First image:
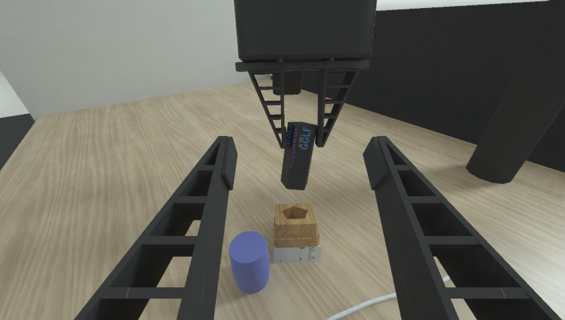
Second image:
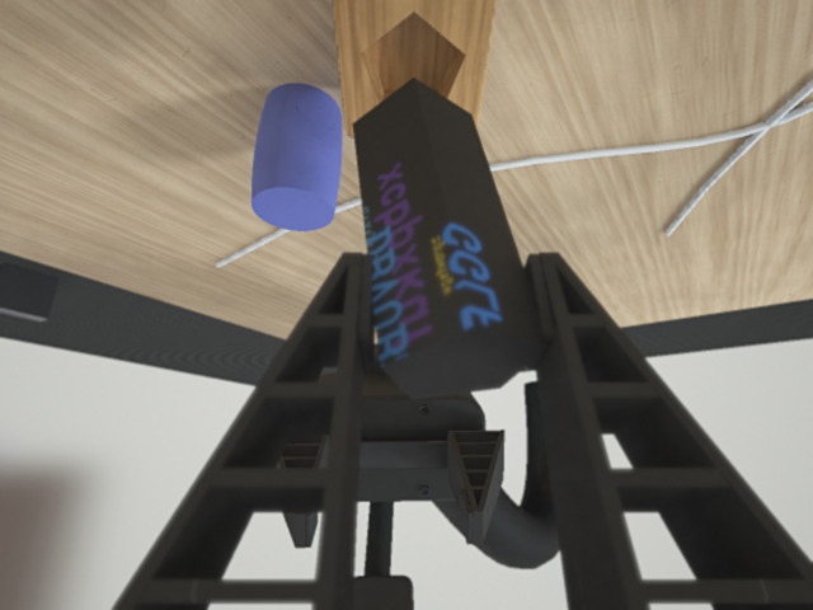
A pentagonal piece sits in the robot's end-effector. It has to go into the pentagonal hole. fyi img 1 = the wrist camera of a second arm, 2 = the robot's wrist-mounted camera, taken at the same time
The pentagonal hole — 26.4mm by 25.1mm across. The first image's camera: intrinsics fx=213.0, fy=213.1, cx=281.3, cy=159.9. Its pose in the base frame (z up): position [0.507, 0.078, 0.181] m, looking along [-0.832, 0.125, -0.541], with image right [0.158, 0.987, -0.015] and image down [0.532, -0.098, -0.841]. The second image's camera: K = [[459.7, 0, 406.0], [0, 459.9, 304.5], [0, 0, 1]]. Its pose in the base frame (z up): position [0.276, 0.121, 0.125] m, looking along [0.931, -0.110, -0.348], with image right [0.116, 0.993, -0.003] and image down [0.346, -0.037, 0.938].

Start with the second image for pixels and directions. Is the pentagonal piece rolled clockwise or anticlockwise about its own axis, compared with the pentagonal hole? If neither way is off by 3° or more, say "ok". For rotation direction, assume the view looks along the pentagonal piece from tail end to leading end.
ok
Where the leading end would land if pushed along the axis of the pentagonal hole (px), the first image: (294, 212)
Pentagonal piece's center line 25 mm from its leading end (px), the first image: (298, 158)

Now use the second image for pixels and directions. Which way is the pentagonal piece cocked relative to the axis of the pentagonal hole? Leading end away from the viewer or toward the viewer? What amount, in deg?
6.1° toward

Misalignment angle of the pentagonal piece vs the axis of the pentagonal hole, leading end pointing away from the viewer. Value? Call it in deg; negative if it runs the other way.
-6.1
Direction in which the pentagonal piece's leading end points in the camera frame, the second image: [-0.13, -0.84, 0.53]
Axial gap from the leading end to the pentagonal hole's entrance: 29.3 mm
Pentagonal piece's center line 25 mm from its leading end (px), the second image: (431, 220)

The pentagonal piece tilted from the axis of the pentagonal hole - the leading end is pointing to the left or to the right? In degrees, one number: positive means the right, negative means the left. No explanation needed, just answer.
-7.5

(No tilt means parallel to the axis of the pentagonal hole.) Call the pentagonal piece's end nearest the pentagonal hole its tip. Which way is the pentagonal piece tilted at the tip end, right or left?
Left
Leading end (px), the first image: (294, 184)
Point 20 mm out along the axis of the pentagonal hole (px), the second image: (413, 112)
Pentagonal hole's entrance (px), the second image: (412, 71)
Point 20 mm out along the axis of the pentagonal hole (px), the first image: (294, 193)
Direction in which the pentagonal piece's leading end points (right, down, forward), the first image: [-0.11, 0.93, 0.35]
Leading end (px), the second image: (412, 135)
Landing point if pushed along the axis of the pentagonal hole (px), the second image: (411, 71)
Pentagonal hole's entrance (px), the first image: (294, 212)
